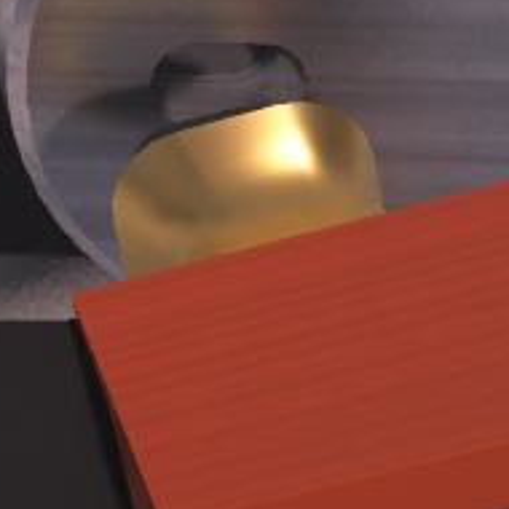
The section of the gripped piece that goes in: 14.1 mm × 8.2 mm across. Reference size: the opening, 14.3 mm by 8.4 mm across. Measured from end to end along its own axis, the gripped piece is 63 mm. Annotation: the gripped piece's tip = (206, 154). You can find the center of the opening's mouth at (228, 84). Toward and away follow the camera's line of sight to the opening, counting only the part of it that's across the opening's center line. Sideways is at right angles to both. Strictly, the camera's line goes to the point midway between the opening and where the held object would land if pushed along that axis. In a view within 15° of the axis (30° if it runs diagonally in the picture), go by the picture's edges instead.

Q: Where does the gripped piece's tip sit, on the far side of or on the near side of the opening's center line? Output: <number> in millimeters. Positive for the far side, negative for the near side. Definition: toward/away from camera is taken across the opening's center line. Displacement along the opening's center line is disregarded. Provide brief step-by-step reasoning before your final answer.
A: Tip at (206, 154), opening at (228, 84)
Gap along the axis ≈ 7.0 mm
Pushed straight in, it lands at (187, 119)
Its miss has a component of 12.4 px to the far side
Scale that way ≈ 9.73 px/mm
Offset = 12.4 / 9.73 = 1.3 mm
=> 1.3
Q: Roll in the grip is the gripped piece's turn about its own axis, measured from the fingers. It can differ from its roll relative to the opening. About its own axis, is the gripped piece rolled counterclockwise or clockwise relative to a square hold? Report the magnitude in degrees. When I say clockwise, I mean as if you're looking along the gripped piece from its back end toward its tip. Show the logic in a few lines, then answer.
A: Across its tip, its midline runs from (134, 173) to (279, 135)
Square in the fingers, that would run from (133, 154) to (280, 154)
So it's rolled about 17° counterclockwise
=> 17° counterclockwise
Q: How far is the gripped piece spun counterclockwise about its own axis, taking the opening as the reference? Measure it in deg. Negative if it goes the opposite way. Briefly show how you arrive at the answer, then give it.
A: Across its tip, its midline runs from (134, 173) to (279, 135)
Matched to the opening, that would run from (133, 154) to (280, 154)
So it's rolled about 17° counterclockwise
=> 17
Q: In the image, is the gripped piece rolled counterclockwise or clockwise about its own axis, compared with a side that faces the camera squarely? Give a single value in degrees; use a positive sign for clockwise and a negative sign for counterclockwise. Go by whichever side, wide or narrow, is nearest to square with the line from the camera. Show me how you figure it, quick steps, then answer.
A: Across its tip, its midline runs from (134, 173) to (279, 135)
Square to the camera, that would run from (142, 191) to (272, 117)
So it's rolled about 17° clockwise
=> 17
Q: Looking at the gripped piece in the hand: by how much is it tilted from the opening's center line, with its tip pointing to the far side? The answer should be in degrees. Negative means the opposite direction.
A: -2
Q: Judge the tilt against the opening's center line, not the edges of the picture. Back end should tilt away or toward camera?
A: toward
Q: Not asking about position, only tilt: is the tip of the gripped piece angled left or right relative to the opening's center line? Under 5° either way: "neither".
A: neither
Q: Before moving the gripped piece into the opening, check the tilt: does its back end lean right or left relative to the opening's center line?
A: right
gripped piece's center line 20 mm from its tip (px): (287, 279)
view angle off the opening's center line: 29°
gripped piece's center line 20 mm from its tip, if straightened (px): (273, 277)
